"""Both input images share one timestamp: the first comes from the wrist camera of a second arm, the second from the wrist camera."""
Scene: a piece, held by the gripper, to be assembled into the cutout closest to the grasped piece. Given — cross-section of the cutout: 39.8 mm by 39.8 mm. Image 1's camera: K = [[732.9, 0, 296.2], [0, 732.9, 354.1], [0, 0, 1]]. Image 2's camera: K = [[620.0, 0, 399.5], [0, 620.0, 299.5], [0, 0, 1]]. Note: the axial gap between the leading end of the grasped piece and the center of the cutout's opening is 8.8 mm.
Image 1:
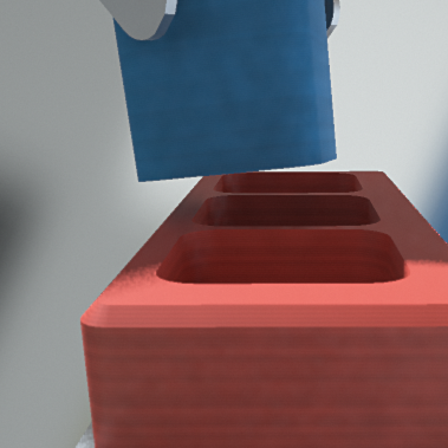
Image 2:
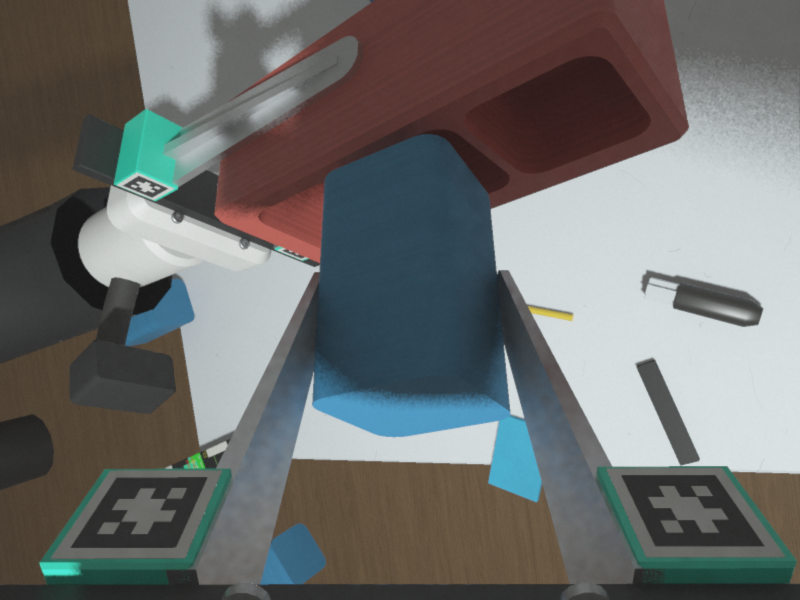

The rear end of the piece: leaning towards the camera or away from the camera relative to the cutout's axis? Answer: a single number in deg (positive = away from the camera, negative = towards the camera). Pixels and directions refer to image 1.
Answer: +5
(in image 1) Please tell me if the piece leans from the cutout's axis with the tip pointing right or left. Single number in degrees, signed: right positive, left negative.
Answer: +5
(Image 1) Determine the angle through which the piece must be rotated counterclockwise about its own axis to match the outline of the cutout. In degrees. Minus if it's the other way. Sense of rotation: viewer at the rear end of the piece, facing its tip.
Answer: +9
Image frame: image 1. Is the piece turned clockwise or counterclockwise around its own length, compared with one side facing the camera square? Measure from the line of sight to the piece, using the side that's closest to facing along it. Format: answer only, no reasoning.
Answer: Clockwise
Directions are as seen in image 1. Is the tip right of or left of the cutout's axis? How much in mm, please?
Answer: Left, 9.6 mm
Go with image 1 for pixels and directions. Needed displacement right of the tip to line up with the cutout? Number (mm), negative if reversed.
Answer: +9.6
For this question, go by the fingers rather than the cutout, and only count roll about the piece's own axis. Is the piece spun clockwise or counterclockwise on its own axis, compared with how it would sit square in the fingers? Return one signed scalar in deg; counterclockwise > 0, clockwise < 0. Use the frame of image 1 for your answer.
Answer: +29
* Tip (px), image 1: (243, 169)
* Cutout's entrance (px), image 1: (286, 208)
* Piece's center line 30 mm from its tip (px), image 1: (226, 23)
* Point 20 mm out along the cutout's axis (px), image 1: (286, 116)
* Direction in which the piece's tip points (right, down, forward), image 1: [0.10, 0.96, 0.28]
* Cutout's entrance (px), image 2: (429, 178)
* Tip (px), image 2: (408, 192)
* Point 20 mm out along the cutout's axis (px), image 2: (430, 237)
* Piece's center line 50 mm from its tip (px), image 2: (412, 350)
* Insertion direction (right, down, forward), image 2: [-0.01, -0.94, 0.34]
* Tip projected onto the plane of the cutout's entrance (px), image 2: (408, 166)
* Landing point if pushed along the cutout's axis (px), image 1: (244, 209)
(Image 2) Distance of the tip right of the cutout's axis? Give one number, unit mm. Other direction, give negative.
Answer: -6.2
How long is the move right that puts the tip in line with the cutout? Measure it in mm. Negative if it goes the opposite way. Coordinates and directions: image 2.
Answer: +6.2
